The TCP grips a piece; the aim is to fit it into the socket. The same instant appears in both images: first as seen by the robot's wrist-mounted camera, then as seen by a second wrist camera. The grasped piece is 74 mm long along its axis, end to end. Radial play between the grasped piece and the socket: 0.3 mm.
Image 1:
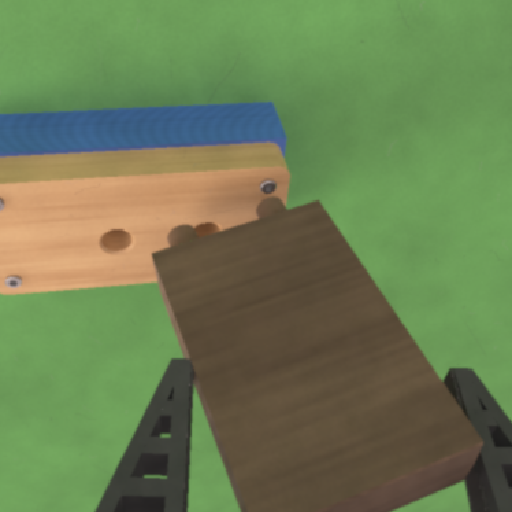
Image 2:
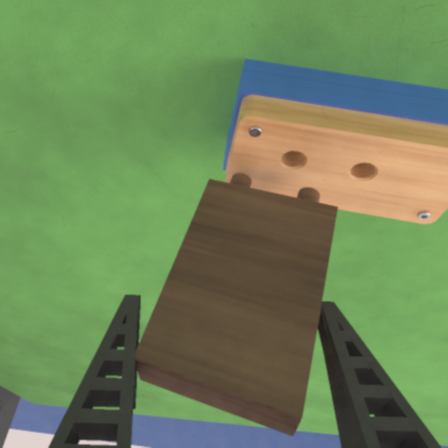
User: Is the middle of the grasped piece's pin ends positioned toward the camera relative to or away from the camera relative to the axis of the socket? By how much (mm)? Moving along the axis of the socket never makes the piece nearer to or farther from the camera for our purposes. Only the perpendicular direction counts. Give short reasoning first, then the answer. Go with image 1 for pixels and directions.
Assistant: Image 1: tip at (225, 219), socket at (162, 238)
Image 2: tip at (274, 186), socket at (327, 166)
Let g be the gap along the axis, d the offset away from image 1's camera, and s the offset to the right in image 1
s ≈ 16.5 mm
In image 1 it looks -2.5 mm out along the axis: 0.69 g + 0.72 d - 0.05 s = -2.5
In image 2 it looks 5.6 mm out along the axis: 0.74 g - 0.66 d - 0.14 s = 5.6
Solving: g = 4.6 mm, d = -6.8 mm
=> toward, 6.8 mm

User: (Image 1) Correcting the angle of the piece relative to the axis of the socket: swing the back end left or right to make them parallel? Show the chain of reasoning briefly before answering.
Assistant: Tip at (225, 219)
50 mm back along its center line: (311, 388)
If it were straight, that would be at (267, 394)
The difference has a component of 45.6 px right
At about 5.14 px/mm, that's 45.6 / 5.14 = 8.9 mm
Its back end leans asin(8.9 / 50) = 10° that way, so its tip points left
=> left

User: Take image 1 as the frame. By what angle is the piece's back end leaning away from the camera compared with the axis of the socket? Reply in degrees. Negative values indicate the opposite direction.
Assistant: 3

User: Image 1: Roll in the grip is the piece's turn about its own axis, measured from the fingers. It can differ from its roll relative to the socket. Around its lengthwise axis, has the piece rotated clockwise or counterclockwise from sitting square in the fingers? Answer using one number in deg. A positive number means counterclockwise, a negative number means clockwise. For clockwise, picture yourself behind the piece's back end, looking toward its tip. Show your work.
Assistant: Across its tip, its midline runs from (167, 238) to (281, 202)
Square in the fingers, that would run from (166, 232) to (280, 207)
So it's rolled about 8° counterclockwise
=> 8

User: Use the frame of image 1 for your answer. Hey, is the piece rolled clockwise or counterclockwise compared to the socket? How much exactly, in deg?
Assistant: counterclockwise, 8 degrees

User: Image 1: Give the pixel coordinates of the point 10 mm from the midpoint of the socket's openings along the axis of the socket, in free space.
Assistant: (166, 266)

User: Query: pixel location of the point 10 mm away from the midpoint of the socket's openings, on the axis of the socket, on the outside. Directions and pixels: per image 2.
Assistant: (329, 189)

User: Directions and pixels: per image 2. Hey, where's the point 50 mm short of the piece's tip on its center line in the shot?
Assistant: (237, 312)

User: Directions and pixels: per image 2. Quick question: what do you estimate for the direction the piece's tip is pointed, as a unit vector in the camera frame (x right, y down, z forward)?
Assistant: [0.36, -0.71, 0.61]

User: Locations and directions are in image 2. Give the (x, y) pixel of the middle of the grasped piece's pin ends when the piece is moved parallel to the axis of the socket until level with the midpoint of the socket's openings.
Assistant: (275, 176)

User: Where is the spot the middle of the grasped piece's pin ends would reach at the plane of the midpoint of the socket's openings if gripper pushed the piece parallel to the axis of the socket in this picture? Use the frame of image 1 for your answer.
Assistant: (222, 207)

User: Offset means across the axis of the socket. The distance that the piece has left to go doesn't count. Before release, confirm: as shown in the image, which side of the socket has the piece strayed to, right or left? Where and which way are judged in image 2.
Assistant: Left
